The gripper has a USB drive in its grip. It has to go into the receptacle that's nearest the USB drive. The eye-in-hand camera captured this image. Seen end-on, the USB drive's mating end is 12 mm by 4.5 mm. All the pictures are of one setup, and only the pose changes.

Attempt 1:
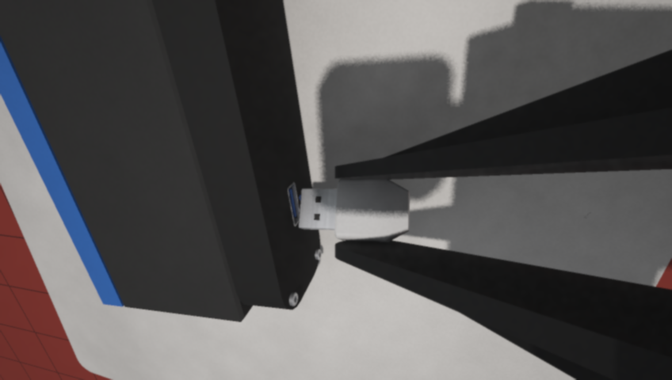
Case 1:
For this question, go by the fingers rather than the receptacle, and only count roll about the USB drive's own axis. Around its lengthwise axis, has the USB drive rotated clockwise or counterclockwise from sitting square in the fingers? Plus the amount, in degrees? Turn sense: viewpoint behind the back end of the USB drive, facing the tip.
clockwise, 12.3 deg
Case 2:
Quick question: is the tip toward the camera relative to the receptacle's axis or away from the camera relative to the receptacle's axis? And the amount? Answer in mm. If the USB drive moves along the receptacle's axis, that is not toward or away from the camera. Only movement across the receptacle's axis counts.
toward, 2 mm
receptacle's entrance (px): (294, 204)
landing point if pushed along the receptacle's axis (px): (291, 208)

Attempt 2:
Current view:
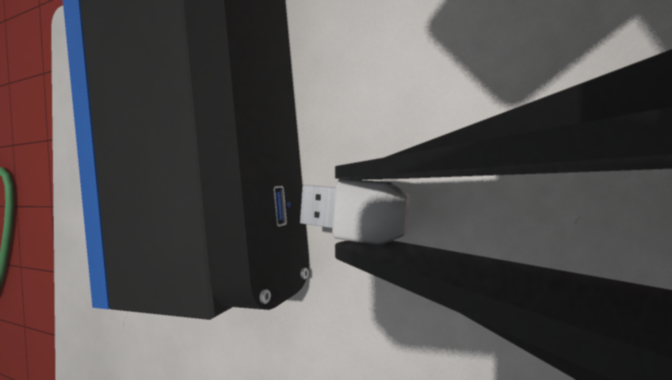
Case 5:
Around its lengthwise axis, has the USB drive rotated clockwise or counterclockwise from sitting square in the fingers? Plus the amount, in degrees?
counterclockwise, 0.2 deg
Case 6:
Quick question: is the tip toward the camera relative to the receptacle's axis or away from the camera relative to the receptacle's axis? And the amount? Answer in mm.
toward, 4 mm
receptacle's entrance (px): (280, 205)
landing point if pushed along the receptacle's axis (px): (273, 206)

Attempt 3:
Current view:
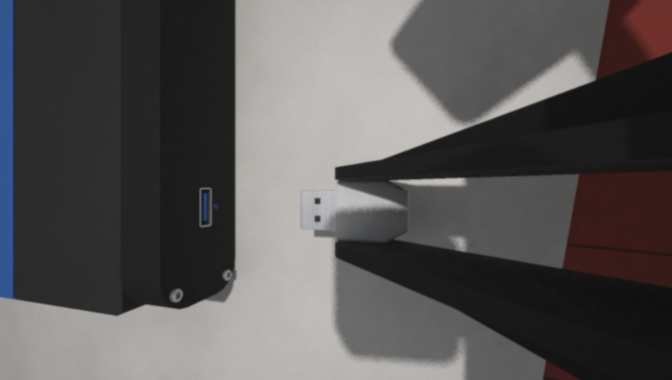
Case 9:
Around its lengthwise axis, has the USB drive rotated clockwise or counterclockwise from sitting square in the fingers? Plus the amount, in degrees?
0.0 deg
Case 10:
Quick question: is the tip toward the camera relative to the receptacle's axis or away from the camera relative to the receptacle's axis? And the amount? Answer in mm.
0 mm
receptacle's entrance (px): (205, 207)
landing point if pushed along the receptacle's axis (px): (205, 207)

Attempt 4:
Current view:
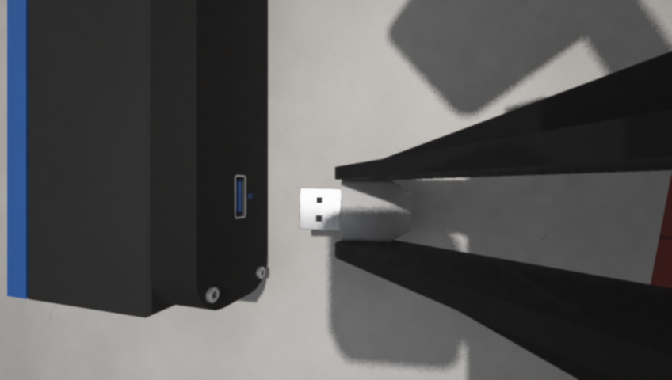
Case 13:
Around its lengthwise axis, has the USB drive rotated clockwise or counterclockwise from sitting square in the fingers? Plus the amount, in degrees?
clockwise, 2.4 deg
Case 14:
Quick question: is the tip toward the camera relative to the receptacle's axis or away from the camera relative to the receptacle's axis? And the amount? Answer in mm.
away, 3 mm
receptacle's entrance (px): (240, 196)
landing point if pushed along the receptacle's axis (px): (245, 207)

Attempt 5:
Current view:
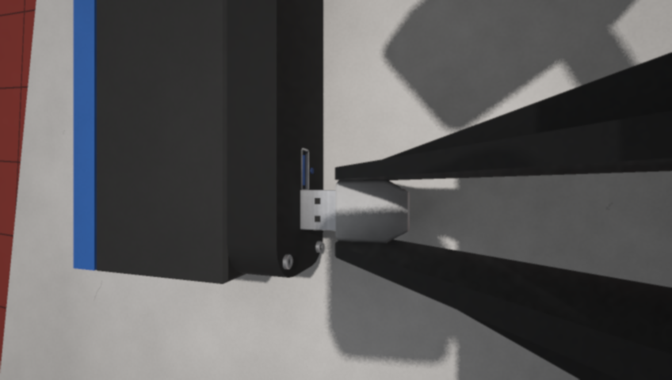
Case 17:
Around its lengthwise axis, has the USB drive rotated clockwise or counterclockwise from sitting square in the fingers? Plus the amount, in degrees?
0.0 deg
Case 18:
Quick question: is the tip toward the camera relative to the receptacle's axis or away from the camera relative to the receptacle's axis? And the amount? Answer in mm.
toward, 2 mm
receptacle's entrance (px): (305, 170)
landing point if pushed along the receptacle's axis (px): (302, 209)

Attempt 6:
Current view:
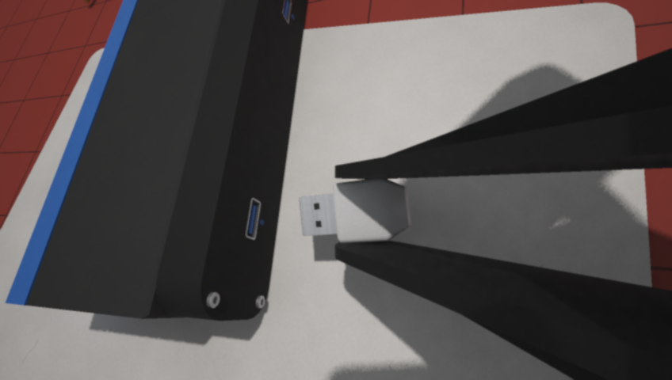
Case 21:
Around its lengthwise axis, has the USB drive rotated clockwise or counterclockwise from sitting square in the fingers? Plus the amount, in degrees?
counterclockwise, 0.1 deg
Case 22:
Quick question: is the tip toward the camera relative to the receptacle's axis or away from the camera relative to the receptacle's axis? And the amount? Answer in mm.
toward, 2 mm
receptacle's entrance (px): (253, 218)
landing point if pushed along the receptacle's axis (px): (250, 217)

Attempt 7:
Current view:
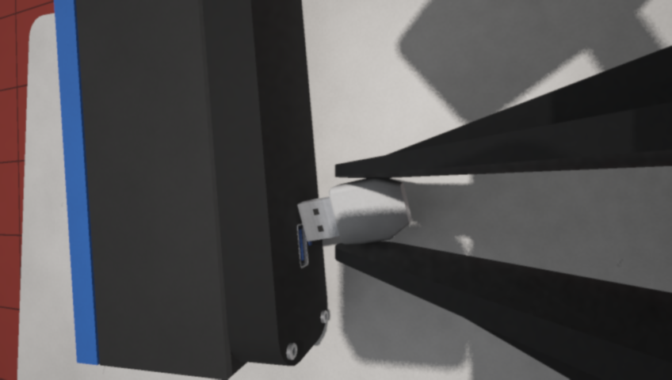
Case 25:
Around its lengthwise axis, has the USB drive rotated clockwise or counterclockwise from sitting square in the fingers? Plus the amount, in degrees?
counterclockwise, 10.0 deg
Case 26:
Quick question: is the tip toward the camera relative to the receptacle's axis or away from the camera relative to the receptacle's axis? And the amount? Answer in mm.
0 mm
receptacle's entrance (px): (302, 245)
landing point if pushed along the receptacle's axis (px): (302, 221)

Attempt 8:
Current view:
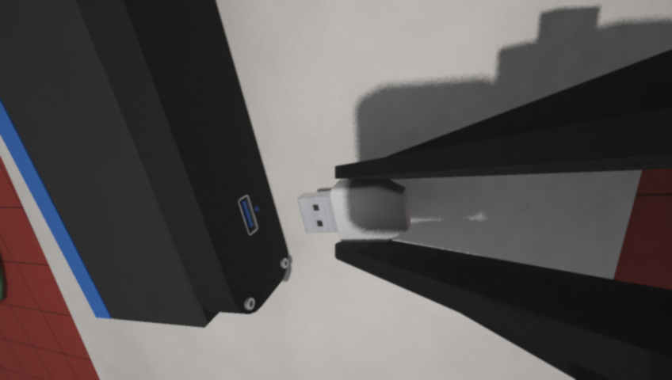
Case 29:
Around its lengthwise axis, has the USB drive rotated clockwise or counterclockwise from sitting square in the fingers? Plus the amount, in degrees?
counterclockwise, 22.0 deg
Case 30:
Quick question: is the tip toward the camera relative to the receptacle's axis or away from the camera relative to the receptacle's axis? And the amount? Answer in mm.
toward, 1 mm
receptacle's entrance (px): (248, 215)
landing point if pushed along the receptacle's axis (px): (245, 217)
